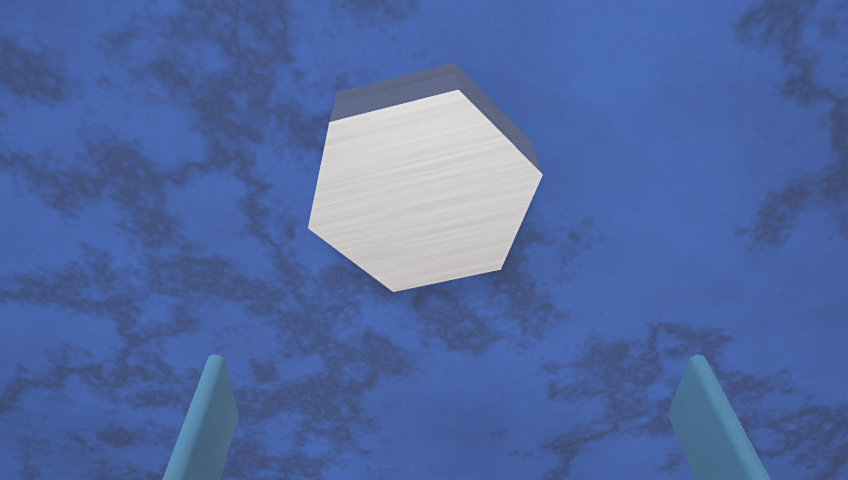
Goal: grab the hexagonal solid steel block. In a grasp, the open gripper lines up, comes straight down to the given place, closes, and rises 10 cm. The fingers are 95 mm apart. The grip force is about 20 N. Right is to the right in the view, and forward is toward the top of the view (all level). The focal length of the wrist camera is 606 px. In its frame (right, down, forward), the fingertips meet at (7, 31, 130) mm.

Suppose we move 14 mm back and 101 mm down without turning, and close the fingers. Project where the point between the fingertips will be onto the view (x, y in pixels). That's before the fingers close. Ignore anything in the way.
(439, 196)

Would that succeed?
Yes
